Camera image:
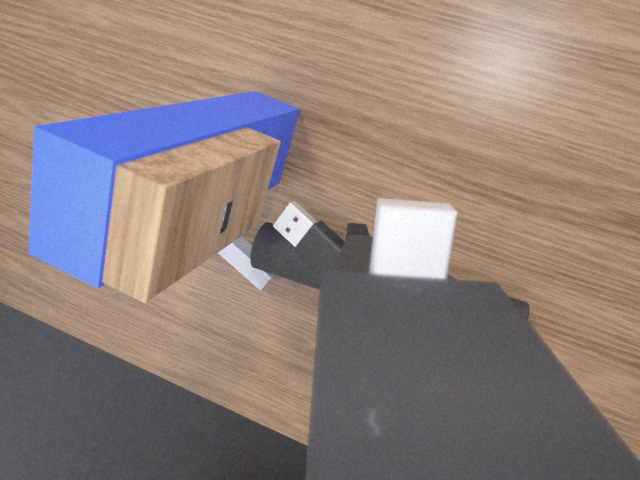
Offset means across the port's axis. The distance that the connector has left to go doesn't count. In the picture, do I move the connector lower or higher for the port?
Move it lower in the picture.

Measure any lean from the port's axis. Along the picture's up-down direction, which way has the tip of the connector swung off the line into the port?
Upward

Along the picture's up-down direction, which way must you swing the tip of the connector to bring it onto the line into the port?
Downward

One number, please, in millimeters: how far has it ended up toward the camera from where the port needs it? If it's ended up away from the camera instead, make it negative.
-7.7 mm
